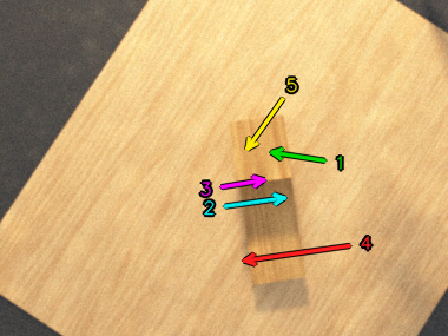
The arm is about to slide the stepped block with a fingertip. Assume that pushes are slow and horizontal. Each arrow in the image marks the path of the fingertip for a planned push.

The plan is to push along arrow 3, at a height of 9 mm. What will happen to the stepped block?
It slides along with almost no turn.
